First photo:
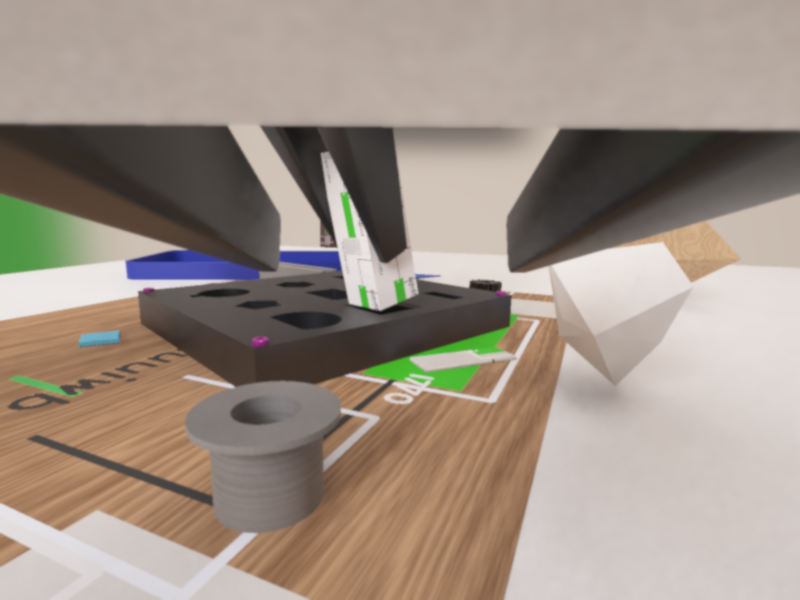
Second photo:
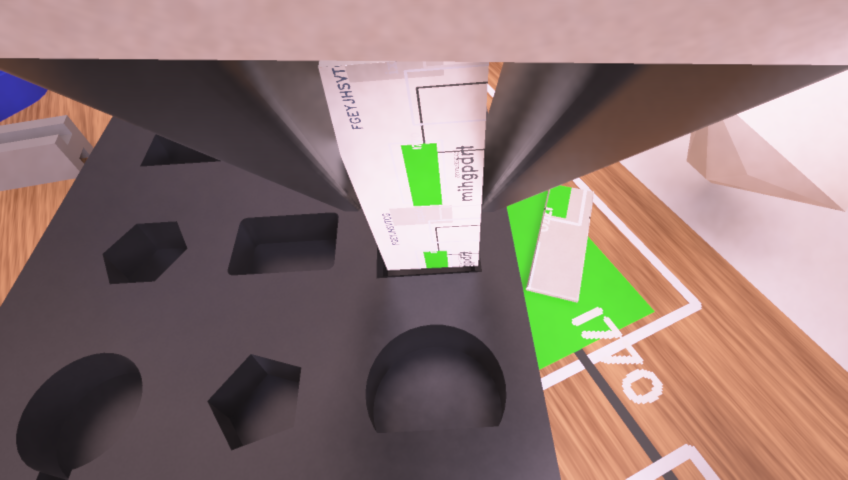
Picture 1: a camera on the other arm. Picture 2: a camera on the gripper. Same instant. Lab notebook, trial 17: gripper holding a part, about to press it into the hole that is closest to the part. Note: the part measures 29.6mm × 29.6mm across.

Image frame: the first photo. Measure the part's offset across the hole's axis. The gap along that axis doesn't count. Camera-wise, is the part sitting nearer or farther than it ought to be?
nearer
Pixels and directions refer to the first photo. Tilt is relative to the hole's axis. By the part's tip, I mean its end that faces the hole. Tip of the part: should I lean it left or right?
Left.
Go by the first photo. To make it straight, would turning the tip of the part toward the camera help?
Yes
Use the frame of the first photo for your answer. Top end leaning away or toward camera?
toward
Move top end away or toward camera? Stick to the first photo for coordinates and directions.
away
